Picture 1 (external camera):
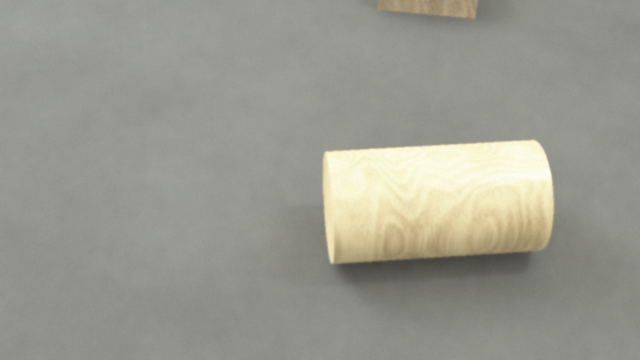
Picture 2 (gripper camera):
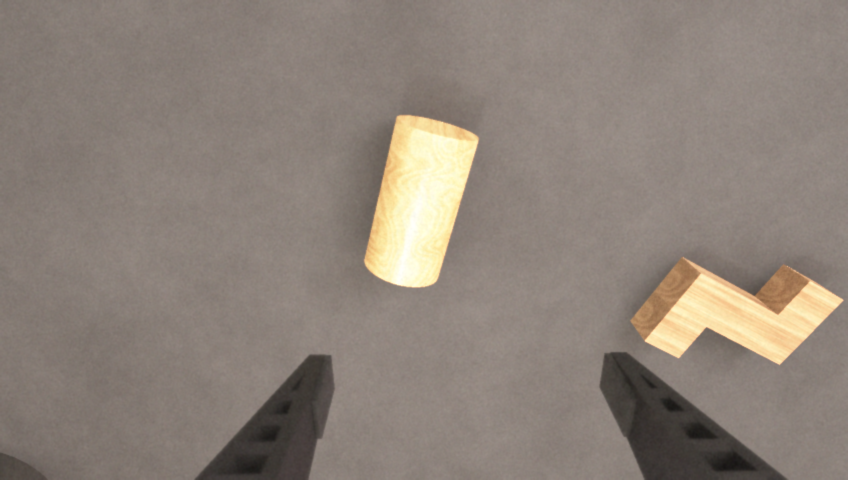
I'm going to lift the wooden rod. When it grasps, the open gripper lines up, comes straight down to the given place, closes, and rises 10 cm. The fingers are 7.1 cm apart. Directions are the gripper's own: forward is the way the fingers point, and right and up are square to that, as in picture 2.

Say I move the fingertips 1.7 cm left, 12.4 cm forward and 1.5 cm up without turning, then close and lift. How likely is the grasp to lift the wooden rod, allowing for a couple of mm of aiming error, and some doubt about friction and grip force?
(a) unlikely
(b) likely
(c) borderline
b

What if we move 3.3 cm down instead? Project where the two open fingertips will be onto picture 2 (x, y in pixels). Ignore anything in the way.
(342, 463) and (587, 462)

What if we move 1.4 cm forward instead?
(341, 340) and (585, 338)

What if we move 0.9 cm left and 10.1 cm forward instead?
(352, 231) and (508, 229)

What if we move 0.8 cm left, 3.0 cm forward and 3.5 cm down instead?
(333, 399) and (537, 398)
